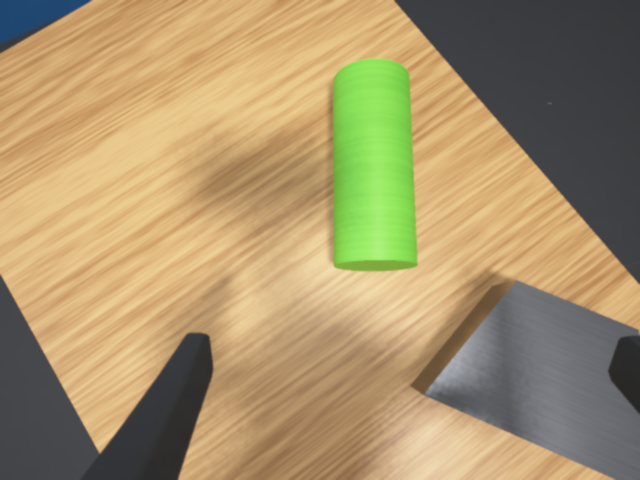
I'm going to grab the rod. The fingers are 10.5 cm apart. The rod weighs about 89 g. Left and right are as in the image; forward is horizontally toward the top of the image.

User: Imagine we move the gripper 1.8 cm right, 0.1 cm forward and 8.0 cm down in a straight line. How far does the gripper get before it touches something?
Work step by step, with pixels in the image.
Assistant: Path of the gripper's tip: [411, 354] to [415, 339]
Height above the table: 9.1 cm to 1.1 cm
After 6.3 cm, a finger hits the trapezoidal solid steel block at [545, 354].
Answer: About 6.3 cm
